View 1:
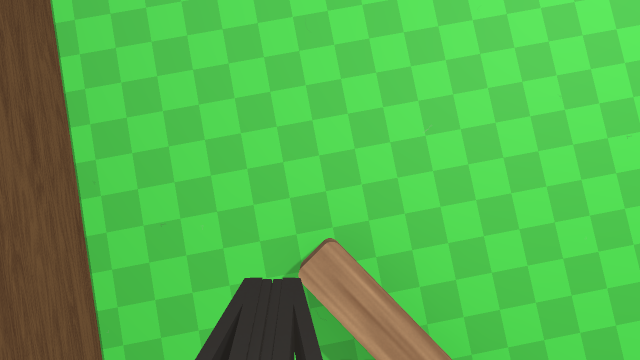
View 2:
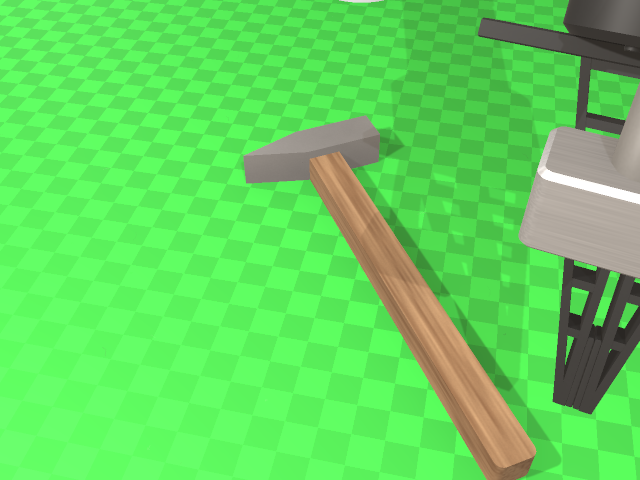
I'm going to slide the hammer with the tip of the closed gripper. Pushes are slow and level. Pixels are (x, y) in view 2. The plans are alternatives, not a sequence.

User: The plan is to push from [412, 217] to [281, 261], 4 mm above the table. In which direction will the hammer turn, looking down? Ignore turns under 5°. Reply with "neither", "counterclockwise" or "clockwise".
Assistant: clockwise

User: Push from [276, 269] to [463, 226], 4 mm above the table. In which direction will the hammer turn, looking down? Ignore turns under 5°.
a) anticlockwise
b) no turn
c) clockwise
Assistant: a

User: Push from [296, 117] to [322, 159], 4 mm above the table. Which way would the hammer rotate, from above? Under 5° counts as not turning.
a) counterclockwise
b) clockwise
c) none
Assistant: c
